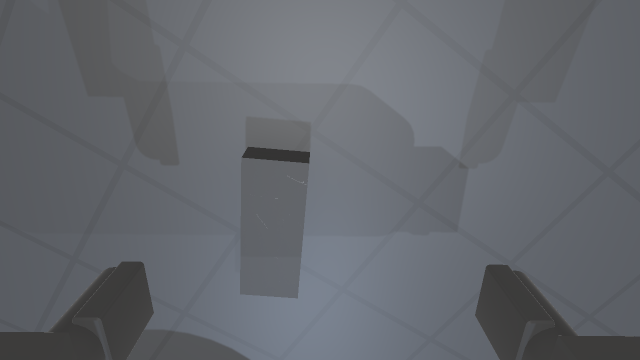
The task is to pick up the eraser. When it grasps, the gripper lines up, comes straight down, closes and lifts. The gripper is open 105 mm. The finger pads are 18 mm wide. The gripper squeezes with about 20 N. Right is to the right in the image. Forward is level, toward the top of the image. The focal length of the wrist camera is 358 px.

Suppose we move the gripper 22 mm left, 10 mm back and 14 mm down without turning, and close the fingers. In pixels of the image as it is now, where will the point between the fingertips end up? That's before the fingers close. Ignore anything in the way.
(255, 285)

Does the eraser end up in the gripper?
No
